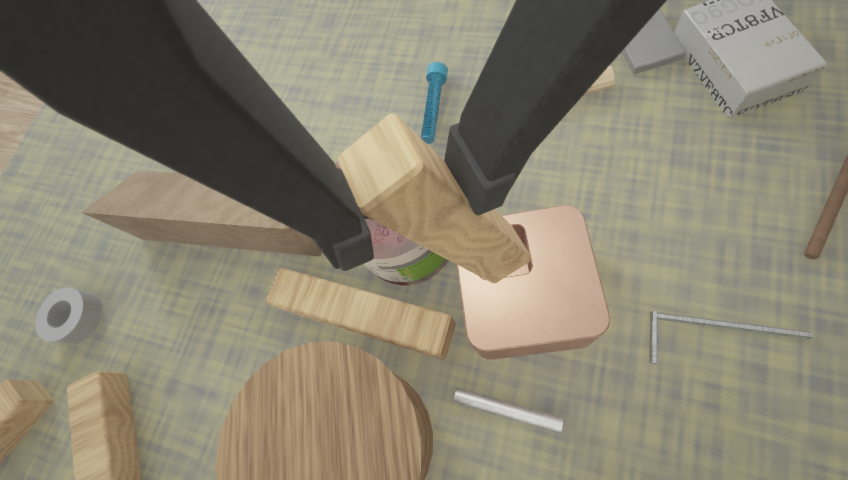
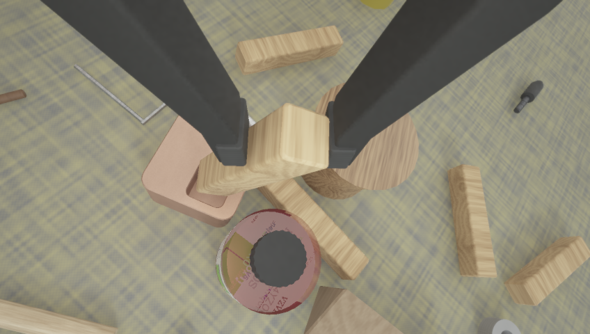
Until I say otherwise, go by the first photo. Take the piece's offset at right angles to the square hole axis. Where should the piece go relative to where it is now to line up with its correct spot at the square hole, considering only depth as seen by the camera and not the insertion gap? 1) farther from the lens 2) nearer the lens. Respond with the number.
1

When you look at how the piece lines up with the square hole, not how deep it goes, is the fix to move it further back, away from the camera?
Yes

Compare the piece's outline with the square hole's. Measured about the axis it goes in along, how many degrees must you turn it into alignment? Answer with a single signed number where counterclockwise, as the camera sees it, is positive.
-20 degrees

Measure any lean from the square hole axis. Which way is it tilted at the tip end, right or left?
right

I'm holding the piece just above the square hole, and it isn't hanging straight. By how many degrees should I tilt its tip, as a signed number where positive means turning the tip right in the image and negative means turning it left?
-17°

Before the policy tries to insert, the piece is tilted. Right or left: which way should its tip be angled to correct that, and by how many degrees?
Left, 17 degrees

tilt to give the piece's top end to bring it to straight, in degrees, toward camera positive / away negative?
-2°
